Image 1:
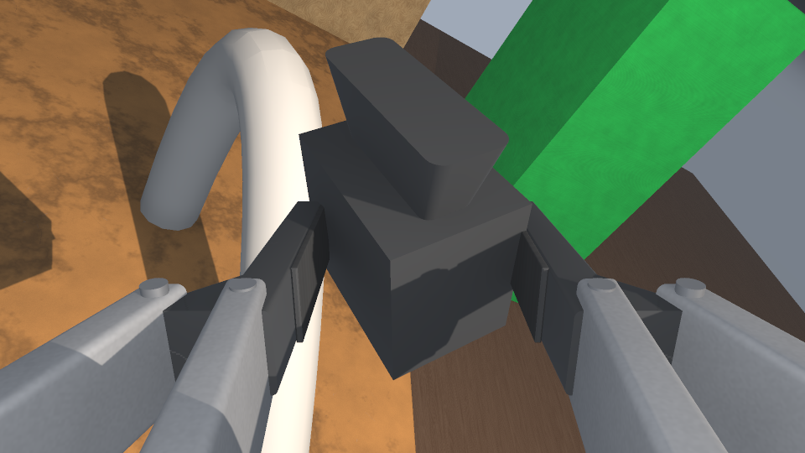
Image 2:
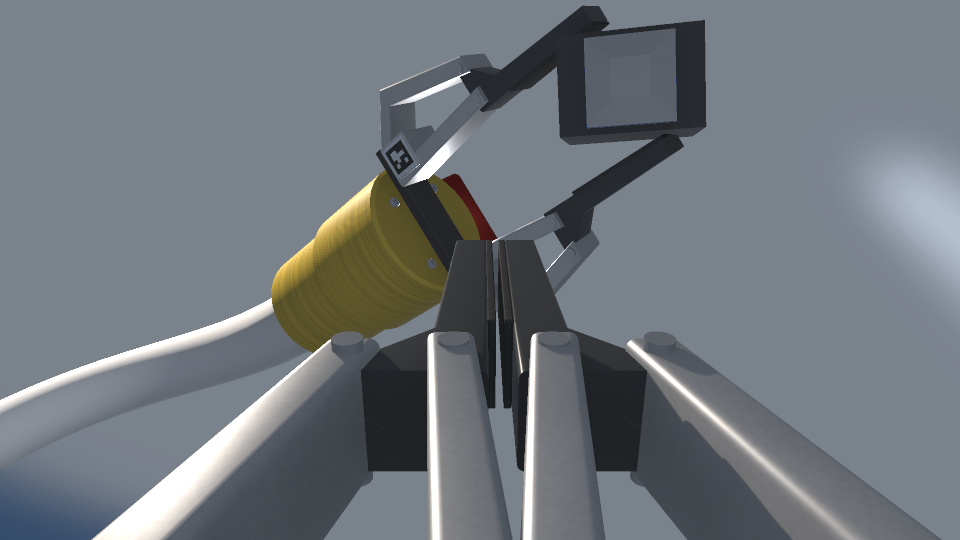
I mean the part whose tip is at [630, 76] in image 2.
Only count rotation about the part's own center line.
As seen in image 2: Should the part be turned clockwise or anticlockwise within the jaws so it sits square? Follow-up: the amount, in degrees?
Anticlockwise, 29 degrees
